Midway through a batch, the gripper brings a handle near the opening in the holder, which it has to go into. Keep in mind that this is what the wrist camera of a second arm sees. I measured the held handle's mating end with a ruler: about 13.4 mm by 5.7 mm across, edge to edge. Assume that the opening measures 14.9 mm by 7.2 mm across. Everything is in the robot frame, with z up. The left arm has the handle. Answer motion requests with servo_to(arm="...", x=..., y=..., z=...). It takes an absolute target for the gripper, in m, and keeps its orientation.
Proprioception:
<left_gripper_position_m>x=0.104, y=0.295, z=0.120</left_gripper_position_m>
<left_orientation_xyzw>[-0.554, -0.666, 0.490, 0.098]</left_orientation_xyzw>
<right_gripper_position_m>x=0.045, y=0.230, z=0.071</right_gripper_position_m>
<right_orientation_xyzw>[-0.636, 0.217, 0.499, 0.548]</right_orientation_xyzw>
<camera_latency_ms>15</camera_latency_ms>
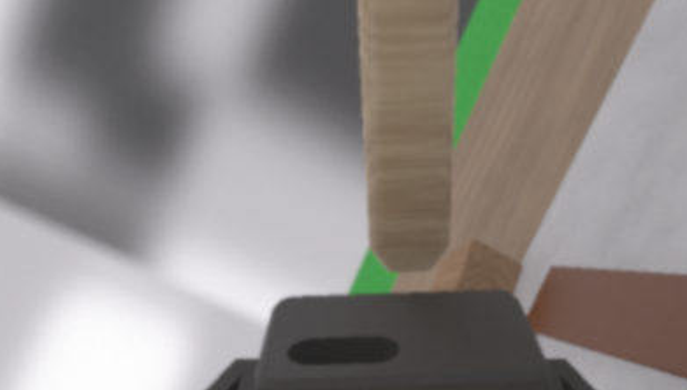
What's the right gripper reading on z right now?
0.071 m

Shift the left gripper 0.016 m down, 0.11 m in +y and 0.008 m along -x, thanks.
servo_to(arm="left", x=0.096, y=0.405, z=0.104)

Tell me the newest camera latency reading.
15 ms
